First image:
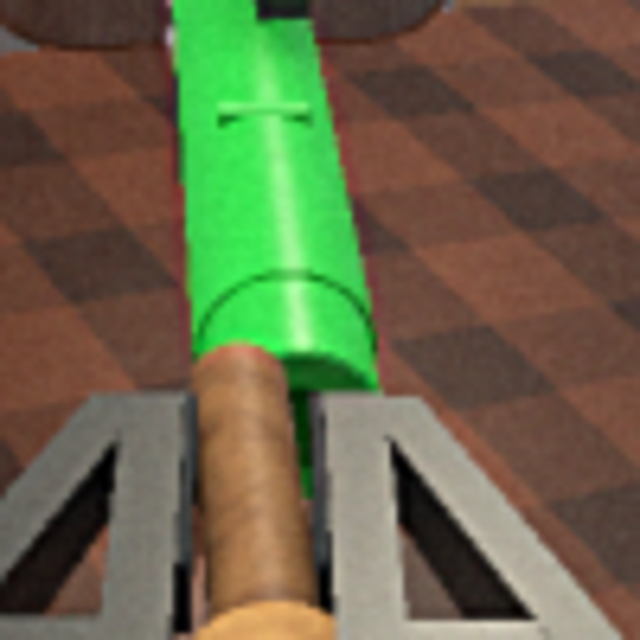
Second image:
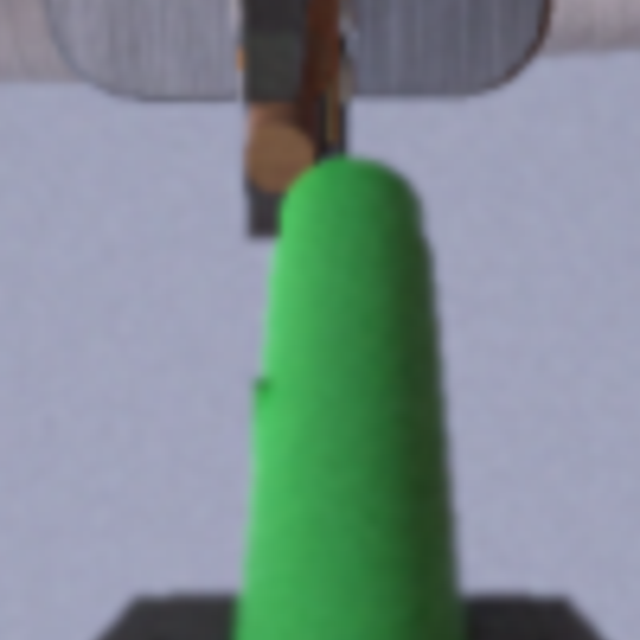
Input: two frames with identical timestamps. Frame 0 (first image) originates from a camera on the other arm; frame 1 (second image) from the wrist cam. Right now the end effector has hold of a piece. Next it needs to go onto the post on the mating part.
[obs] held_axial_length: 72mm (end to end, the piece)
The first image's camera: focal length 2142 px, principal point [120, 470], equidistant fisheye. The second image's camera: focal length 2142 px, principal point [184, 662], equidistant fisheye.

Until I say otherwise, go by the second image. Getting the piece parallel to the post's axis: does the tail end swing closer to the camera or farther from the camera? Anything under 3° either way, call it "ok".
ok
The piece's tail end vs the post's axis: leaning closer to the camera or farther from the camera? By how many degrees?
1° farther
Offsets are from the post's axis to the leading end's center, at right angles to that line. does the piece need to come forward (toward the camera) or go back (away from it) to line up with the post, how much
forward, 3 mm
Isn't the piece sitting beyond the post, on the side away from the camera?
Yes
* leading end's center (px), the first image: [295, 429]
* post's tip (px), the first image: [238, 384]
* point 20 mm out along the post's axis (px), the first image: [218, 216]
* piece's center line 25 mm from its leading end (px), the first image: [269, 226]
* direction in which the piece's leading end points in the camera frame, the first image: [0.00, 0.54, -0.84]
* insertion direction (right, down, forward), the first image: [0.01, 0.54, -0.84]
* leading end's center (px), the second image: [353, 222]
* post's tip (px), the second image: [279, 159]
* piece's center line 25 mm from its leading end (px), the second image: [353, 379]
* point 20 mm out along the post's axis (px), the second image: [270, 265]
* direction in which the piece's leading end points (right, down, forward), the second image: [0.07, -0.55, 0.83]
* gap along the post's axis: 4 mm
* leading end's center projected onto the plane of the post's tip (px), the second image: [353, 204]
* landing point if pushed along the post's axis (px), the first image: [301, 465]
